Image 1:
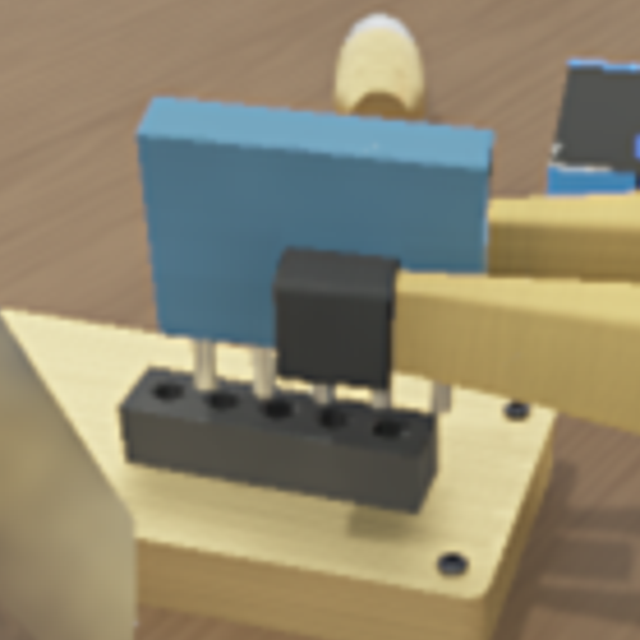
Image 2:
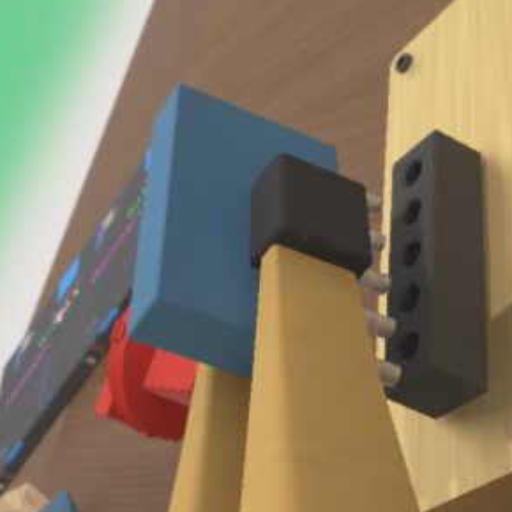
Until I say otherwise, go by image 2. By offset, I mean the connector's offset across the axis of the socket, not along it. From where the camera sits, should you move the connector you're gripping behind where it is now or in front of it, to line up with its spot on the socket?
Behind

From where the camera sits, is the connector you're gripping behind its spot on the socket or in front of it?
In front

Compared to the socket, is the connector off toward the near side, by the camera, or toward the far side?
Toward the near side, 3.9 mm.

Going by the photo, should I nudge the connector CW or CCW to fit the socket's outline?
Nudge it 9° CW.

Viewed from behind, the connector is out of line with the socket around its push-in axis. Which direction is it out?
Counterclockwise

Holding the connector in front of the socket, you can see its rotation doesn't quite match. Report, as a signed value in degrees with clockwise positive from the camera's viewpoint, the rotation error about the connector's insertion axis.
-9 degrees

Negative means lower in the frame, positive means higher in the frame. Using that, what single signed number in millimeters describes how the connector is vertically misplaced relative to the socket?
-5.8 mm

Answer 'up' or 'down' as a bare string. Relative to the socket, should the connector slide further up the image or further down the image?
up

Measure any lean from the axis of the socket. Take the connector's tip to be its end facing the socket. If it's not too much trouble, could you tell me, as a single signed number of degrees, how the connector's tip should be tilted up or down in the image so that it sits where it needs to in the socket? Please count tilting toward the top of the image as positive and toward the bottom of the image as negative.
-4°
